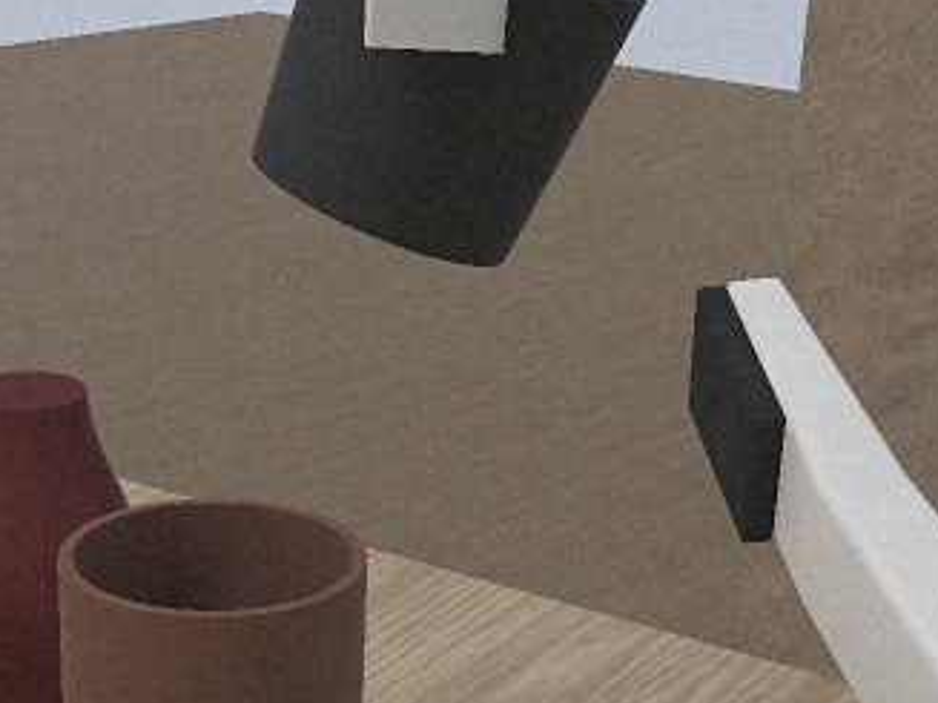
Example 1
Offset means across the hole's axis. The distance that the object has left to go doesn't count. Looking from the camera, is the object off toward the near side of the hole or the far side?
Near side
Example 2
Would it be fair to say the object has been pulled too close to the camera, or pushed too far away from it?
pulled
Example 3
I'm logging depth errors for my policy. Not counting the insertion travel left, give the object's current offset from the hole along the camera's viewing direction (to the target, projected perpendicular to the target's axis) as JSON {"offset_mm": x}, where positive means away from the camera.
{"offset_mm": -2.1}
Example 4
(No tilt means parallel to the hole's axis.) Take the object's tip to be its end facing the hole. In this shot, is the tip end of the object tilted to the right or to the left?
It's tilted to the left.
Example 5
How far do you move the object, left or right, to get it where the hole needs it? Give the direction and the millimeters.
16.1 mm left
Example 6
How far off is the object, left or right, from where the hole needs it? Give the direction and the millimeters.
16.1 mm right
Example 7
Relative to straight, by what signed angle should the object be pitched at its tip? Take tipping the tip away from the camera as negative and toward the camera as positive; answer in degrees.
+2°
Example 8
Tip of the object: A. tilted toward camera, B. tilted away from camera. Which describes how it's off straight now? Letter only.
B
